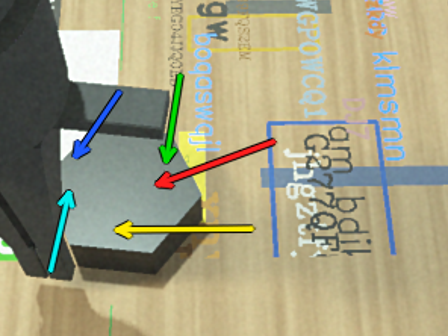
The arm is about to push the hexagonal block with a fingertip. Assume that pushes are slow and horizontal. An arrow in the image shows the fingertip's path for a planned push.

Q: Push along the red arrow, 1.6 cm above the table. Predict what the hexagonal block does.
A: It slides along with almost no turn.
